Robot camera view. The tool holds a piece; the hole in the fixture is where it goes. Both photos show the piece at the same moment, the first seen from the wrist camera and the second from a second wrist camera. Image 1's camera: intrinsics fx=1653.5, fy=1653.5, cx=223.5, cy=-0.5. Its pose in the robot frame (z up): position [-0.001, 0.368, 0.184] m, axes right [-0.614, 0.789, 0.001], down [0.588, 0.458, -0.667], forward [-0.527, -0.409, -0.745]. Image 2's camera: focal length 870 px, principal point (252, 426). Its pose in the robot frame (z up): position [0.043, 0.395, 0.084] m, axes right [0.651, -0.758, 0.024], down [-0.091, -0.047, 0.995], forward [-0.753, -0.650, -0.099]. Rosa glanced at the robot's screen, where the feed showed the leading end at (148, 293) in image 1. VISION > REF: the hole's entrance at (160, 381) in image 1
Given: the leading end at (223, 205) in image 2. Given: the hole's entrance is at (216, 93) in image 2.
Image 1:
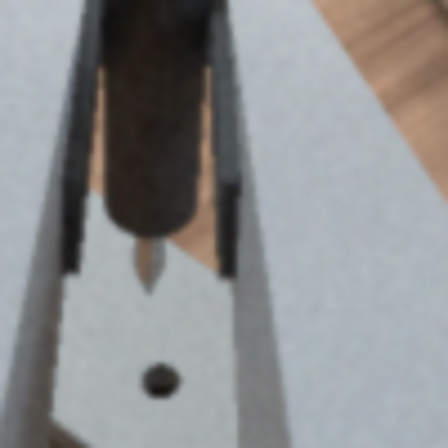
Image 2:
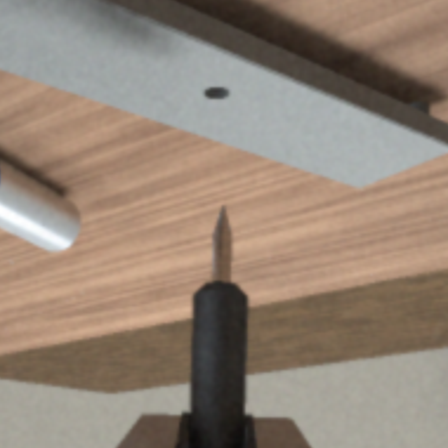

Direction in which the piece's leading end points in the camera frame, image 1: [-0.05, 0.71, 0.70]
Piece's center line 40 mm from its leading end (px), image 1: (155, 33)
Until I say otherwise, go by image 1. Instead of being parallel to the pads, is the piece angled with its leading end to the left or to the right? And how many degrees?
0°
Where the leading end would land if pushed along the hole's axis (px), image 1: (154, 388)
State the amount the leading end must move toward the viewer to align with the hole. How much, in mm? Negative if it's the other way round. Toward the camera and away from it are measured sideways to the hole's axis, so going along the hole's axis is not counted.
-1
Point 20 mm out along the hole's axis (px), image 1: (155, 290)
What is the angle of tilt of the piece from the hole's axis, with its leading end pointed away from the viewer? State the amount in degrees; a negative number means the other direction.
-4
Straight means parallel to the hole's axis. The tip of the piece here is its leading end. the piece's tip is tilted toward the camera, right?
yes
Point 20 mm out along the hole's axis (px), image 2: (219, 202)
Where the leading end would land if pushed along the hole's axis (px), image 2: (221, 90)
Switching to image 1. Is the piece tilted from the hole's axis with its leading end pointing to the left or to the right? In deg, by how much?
Left, 3°
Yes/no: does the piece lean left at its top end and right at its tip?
no
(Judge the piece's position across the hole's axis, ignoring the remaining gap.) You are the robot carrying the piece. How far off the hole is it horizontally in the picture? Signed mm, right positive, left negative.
-1 mm
